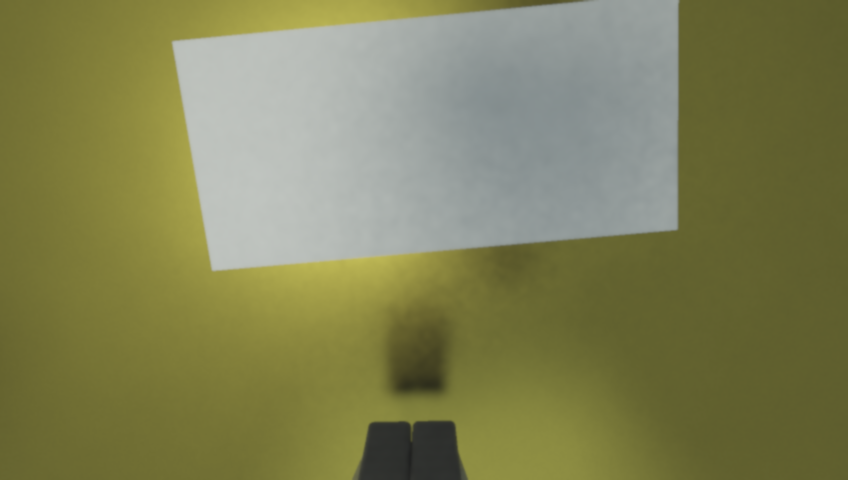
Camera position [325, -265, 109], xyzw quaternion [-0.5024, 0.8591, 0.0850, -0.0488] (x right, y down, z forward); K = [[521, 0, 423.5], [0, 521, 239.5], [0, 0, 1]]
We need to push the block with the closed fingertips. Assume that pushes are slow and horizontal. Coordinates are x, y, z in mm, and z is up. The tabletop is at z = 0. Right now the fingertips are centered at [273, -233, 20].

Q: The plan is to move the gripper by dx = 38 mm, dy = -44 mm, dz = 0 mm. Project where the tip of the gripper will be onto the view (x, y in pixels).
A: [526, 173]

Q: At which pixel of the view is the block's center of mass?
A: [432, 138]

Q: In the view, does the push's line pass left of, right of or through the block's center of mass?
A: Right of it

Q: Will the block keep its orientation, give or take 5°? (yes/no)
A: no
